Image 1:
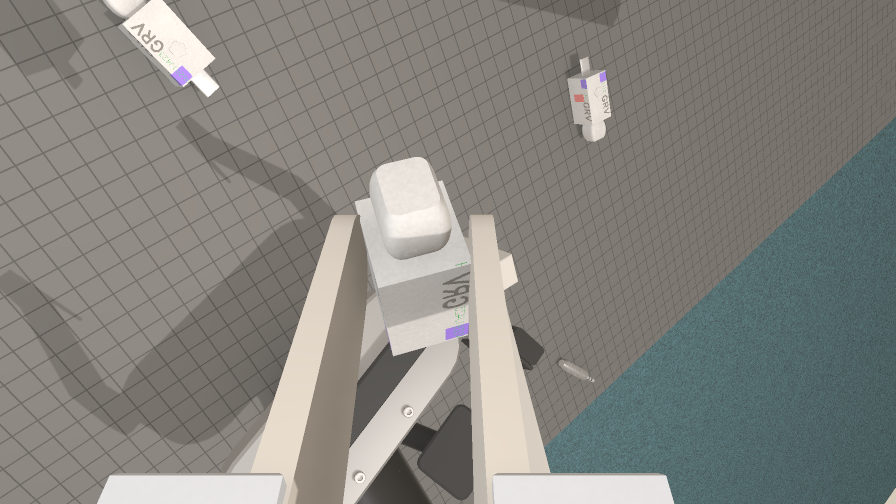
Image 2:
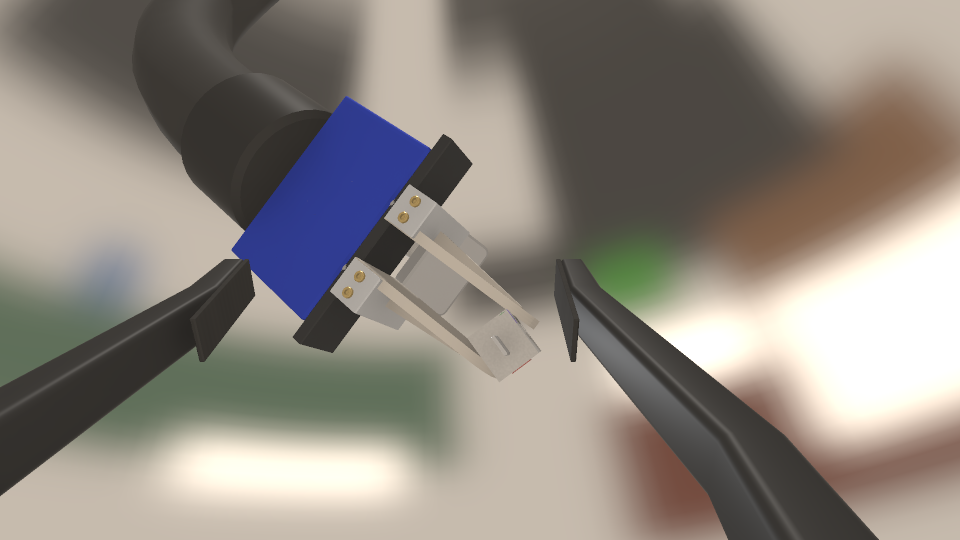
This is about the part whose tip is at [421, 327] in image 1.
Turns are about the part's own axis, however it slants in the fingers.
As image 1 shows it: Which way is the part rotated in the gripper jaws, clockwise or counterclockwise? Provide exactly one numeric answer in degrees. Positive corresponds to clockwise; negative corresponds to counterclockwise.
-17

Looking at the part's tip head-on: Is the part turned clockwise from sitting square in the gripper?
Yes

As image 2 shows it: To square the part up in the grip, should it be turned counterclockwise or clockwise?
Counterclockwise

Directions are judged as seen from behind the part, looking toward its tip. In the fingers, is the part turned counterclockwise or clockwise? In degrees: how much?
Counterclockwise, 17°
